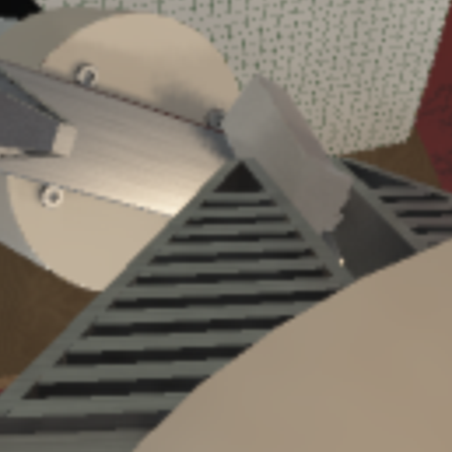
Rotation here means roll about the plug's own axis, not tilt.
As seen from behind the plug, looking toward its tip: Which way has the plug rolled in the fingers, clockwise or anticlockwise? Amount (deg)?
clockwise, 28.7°
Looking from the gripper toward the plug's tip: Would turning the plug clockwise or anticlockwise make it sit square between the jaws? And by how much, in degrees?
anticlockwise, 28.7°
